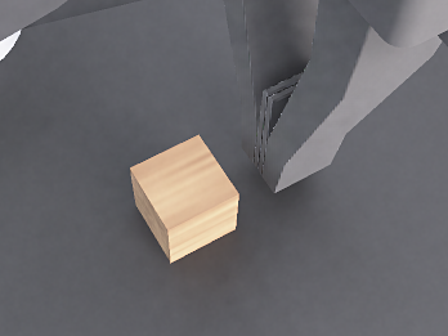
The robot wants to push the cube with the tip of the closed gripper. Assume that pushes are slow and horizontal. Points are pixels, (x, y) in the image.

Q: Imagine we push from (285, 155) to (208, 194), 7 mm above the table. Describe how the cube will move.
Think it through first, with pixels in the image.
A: In the image, it goes mostly left.
The center of mass is at (184, 199). Projected to the push's height, it's at (184, 205).
The push's line passes through the center of mass.
Pushing left, through the center of mass, slides it with almost no turn.
Answer: It slides along with almost no turn.
